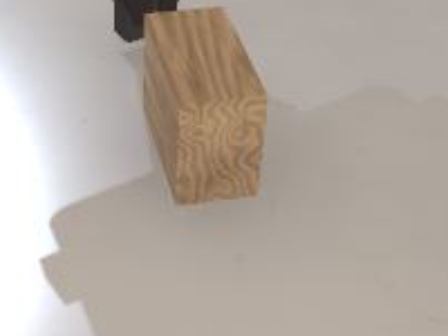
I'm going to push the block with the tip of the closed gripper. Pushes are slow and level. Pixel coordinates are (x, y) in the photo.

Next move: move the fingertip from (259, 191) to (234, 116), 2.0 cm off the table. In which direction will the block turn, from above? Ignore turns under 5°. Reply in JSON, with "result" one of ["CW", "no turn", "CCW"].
{"result": "CCW"}
